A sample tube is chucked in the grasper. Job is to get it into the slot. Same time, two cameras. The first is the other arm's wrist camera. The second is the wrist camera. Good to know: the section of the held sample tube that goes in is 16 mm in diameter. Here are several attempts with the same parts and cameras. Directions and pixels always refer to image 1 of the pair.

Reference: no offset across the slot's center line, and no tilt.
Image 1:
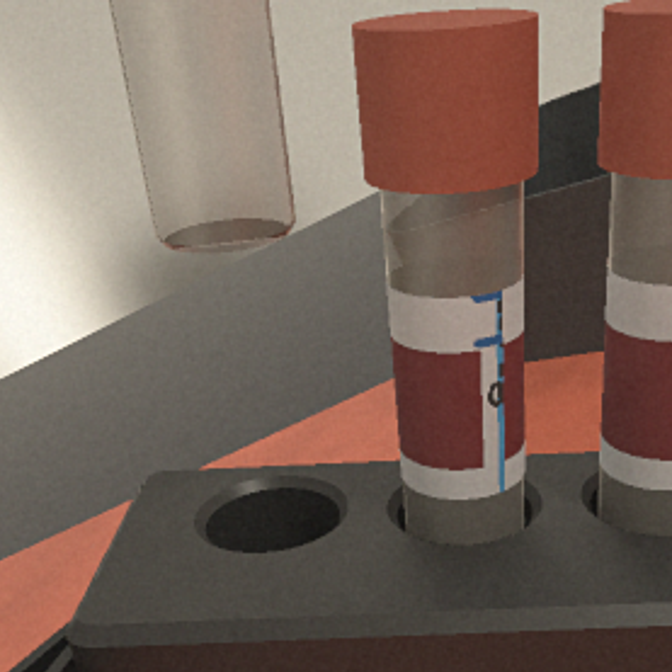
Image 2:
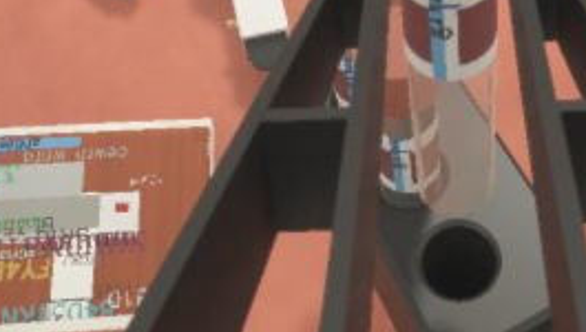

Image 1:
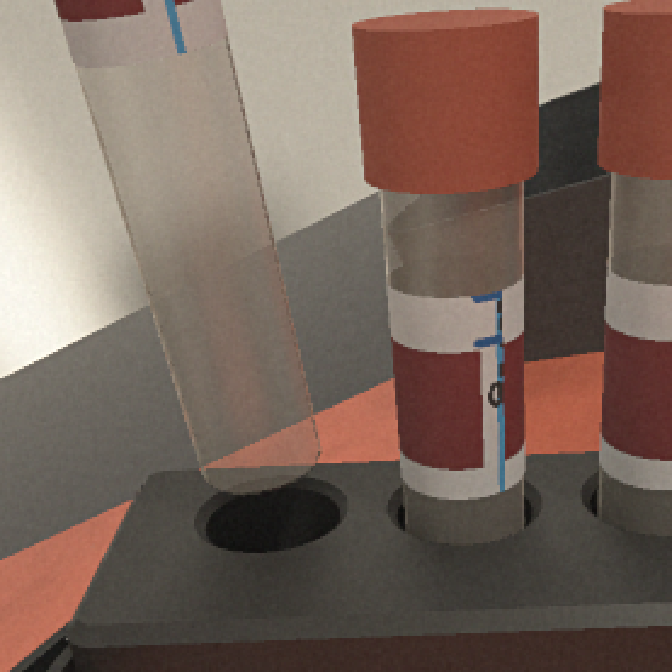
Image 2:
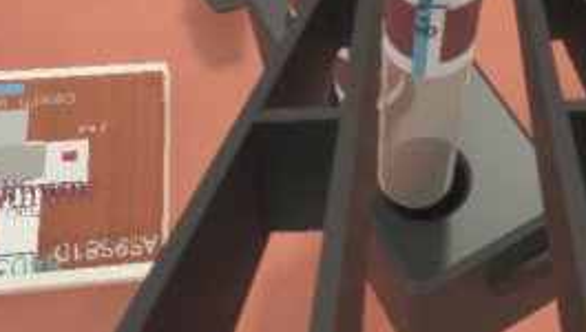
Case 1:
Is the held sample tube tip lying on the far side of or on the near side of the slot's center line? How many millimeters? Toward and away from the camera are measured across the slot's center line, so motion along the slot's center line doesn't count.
far side, 2.9 mm

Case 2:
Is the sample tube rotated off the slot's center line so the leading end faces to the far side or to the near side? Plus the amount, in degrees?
far side, 3.1°

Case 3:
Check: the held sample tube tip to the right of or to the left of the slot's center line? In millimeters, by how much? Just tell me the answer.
left, 0.1 mm

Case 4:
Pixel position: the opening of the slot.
(271, 512)

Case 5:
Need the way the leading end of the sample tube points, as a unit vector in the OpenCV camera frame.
[0.13, 0.78, 0.61]

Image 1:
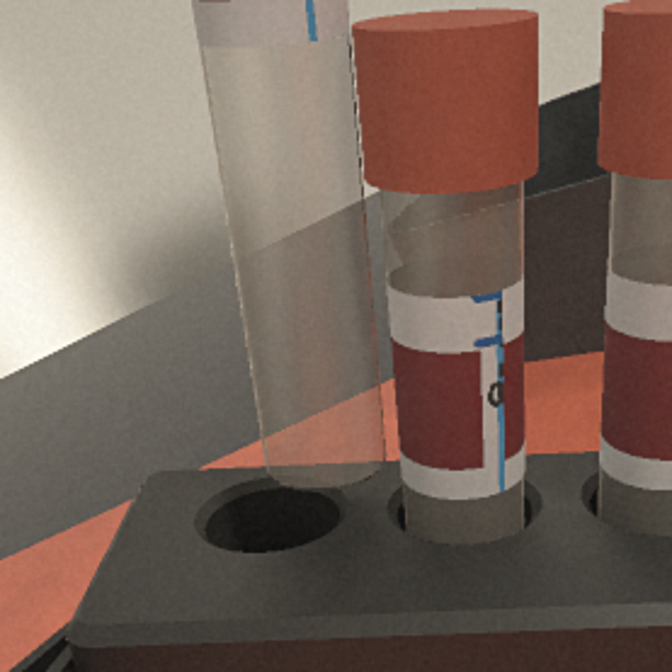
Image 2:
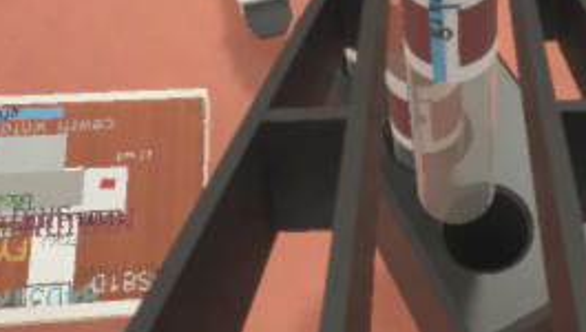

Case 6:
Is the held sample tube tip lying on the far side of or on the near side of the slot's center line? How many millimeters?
far side, 1.1 mm

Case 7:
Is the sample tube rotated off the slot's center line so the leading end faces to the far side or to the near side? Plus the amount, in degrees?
0.0°

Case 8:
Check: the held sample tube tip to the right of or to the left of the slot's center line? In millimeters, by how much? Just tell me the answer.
right, 8.2 mm

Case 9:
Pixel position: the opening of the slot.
(271, 512)

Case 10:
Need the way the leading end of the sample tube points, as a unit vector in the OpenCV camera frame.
[0.06, 0.83, 0.55]

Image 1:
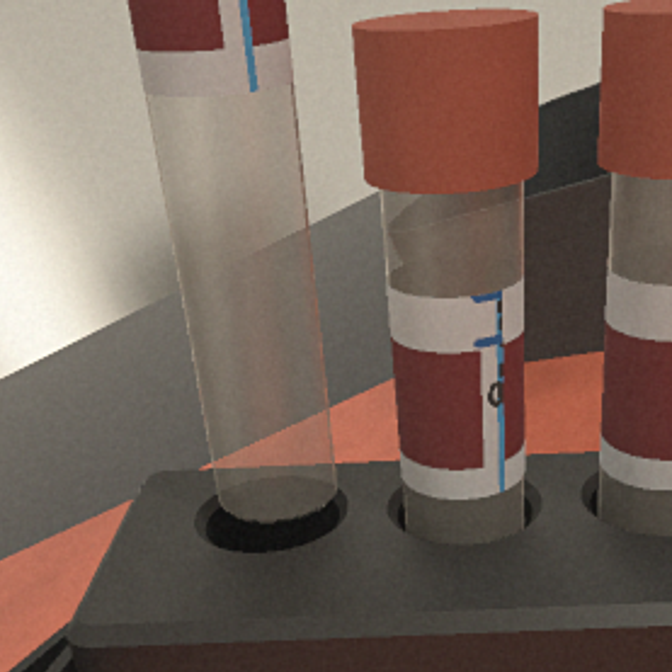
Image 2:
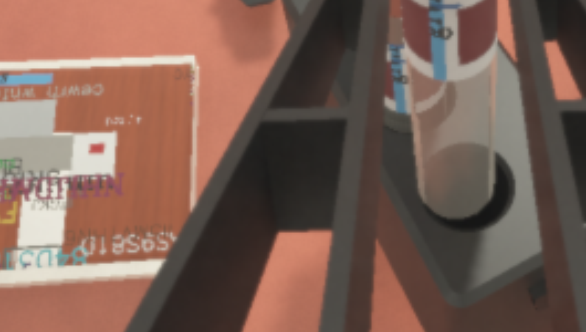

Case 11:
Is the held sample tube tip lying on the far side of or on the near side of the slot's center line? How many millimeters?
far side, 2.0 mm

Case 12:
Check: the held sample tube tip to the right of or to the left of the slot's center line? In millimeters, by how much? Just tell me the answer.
right, 1.3 mm

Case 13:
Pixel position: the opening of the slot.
(271, 512)

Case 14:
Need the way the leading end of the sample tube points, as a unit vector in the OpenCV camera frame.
[0.05, 0.83, 0.55]

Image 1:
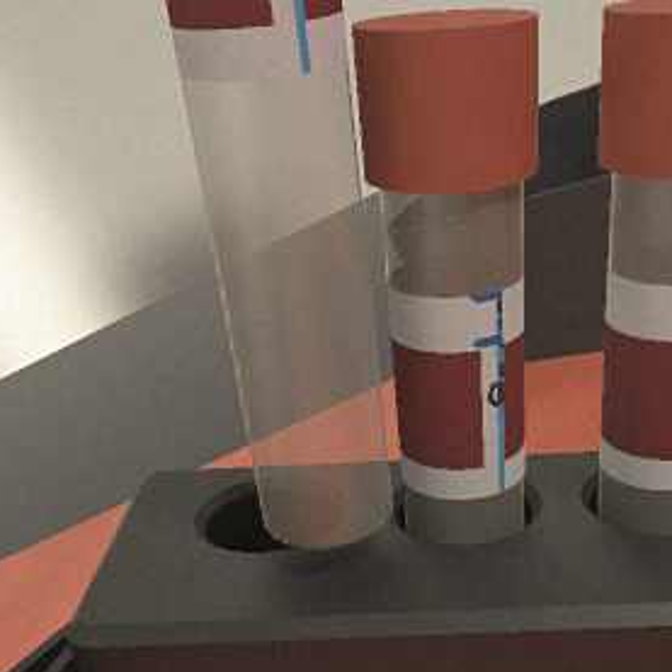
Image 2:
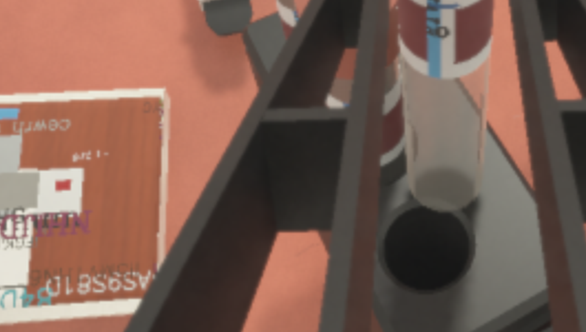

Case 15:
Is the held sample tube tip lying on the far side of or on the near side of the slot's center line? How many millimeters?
near side, 11.1 mm

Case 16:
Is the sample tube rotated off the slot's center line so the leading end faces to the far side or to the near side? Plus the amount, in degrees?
far side, 1.2°

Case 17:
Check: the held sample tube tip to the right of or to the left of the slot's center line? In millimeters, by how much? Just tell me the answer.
right, 7.2 mm

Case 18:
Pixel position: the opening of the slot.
(271, 512)

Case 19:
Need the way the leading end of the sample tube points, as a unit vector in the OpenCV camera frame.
[0.07, 0.82, 0.57]
